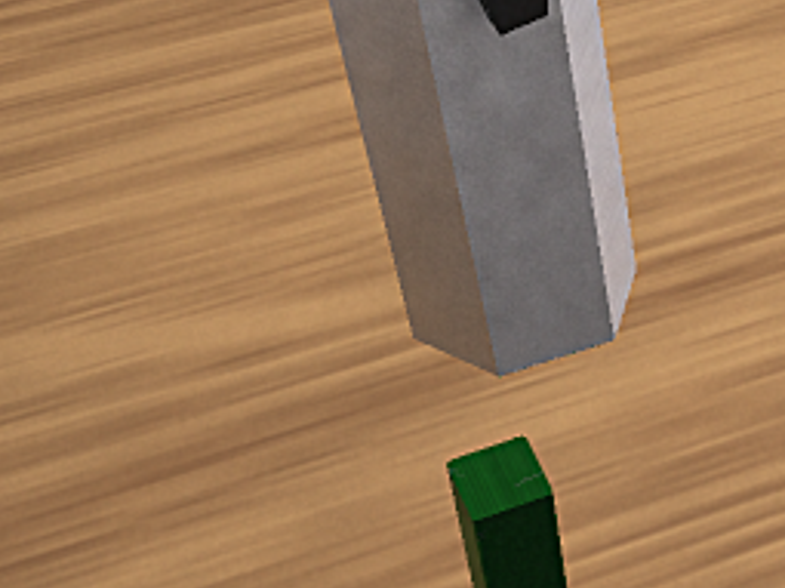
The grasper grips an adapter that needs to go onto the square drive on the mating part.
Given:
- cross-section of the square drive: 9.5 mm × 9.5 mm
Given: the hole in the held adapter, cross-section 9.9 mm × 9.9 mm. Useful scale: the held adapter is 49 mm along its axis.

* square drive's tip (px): (499, 477)
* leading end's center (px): (526, 306)
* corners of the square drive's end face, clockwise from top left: (444, 461), (524, 434), (554, 493), (472, 521)
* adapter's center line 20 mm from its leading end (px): (490, 125)
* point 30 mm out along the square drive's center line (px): (462, 275)
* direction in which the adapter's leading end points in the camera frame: [0.13, 0.73, 0.67]
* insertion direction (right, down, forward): [0.08, 0.62, 0.78]
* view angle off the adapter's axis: 56°
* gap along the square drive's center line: 27.3 mm
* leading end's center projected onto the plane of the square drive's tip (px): (553, 487)
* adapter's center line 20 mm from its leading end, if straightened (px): (502, 143)
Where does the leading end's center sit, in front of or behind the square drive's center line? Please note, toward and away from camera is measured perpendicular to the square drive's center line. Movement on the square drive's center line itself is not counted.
in front
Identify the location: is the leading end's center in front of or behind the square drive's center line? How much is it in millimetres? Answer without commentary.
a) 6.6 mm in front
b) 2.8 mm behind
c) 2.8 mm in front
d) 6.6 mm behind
c
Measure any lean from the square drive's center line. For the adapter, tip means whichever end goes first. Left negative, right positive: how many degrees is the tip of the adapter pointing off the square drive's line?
2°
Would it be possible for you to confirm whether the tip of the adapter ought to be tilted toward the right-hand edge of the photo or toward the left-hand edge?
It ought to be tilted toward the left-hand edge.
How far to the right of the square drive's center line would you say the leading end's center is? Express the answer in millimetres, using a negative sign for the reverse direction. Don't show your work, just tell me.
+5.7
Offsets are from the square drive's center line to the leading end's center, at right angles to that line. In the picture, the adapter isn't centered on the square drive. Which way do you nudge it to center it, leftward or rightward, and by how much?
Leftward, 5.7 mm
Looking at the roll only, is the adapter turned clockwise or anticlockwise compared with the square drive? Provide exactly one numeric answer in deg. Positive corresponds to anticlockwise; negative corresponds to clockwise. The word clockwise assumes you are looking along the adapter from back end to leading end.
-32
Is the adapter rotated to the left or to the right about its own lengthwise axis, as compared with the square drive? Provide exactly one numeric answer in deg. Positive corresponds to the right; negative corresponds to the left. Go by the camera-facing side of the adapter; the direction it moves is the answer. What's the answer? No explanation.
-32
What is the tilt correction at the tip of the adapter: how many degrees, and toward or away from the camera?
9° away from the camera
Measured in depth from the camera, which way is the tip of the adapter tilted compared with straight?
Toward the camera
